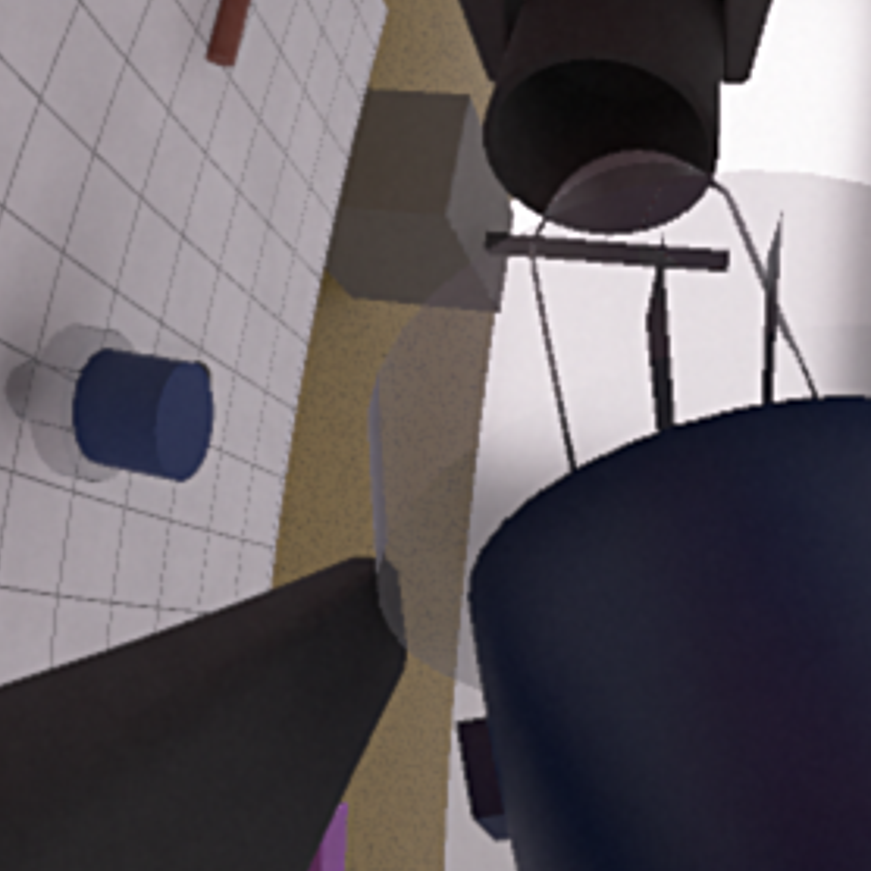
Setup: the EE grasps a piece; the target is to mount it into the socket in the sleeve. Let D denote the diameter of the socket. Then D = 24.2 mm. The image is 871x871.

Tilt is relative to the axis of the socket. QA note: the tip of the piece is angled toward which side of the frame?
Left
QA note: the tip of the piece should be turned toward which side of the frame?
Right
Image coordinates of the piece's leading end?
[628, 215]
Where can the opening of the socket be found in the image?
[599, 149]
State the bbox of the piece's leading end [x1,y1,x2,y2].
[548, 151, 705, 273]
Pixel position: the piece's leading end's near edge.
[637, 151]
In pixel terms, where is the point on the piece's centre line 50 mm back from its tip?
[770, 666]
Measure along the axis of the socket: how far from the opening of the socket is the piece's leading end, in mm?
10.3 mm
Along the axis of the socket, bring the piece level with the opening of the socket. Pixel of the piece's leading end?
[636, 152]
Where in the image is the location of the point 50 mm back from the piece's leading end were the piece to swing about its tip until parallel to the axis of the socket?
[579, 686]
